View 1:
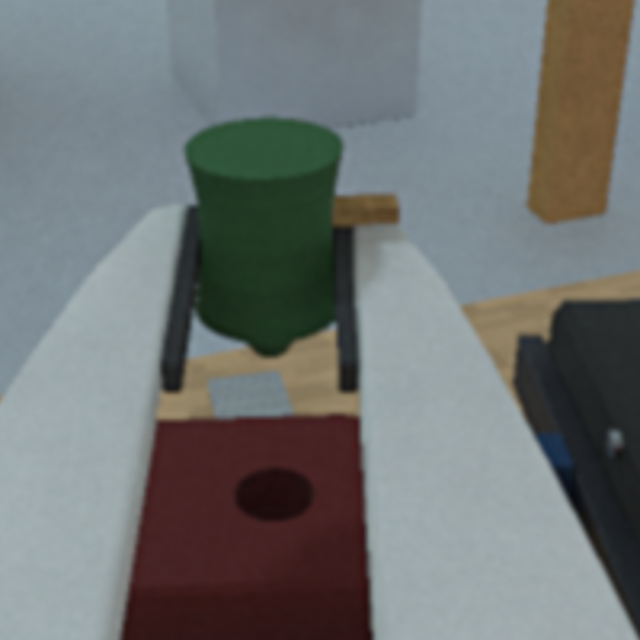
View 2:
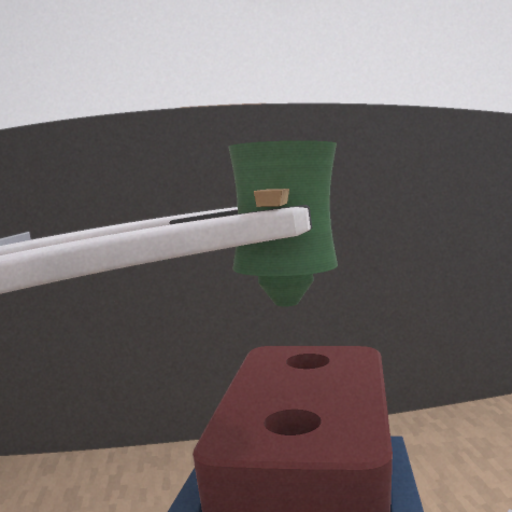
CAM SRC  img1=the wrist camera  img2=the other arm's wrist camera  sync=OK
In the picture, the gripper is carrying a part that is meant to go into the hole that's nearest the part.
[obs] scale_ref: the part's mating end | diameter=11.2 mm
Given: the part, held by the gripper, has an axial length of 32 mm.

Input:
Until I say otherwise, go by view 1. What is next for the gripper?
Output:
It's lined up and straight, so push it straight in.
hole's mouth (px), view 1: [274, 493]
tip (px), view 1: [270, 349]
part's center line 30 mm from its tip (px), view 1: [264, 160]
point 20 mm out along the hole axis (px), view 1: [271, 388]
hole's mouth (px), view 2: [292, 421]
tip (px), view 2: [286, 303]
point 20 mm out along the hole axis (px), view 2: [288, 335]
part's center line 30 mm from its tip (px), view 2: [282, 154]
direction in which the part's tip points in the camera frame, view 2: [0.00, 0.96, 0.28]
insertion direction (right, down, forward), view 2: [0.00, 0.96, 0.28]
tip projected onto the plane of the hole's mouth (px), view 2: [292, 421]
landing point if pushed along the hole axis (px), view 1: [274, 494]

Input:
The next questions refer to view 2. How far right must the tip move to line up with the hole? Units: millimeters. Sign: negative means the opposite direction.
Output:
0

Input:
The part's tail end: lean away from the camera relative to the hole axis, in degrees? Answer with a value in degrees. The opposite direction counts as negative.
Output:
0
